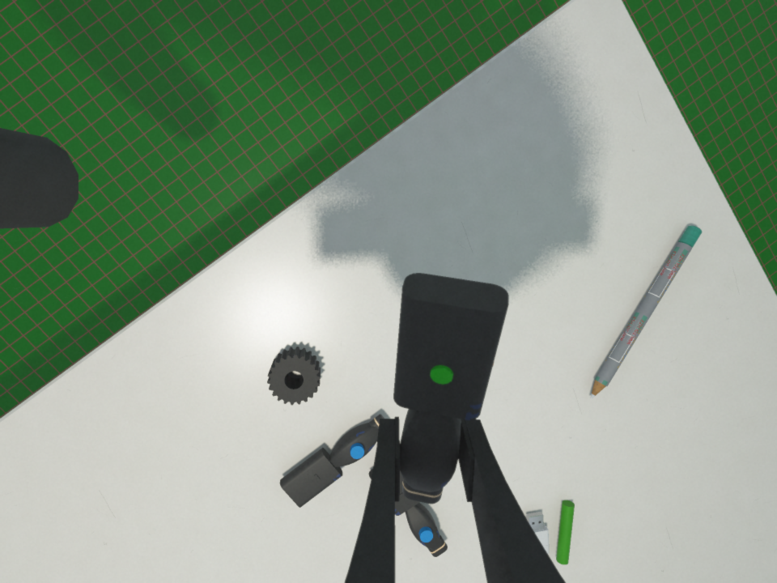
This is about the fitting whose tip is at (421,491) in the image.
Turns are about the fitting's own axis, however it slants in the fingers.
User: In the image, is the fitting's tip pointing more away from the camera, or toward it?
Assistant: away

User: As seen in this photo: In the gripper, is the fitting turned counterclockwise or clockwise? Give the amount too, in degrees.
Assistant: clockwise, 11°

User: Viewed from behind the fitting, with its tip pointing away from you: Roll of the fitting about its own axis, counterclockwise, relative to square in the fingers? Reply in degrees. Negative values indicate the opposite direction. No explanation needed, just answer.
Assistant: -11

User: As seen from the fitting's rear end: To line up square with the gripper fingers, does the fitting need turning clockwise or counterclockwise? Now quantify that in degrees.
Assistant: counterclockwise, 11°

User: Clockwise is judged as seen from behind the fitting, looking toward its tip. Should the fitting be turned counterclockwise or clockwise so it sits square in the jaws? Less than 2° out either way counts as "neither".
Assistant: counterclockwise
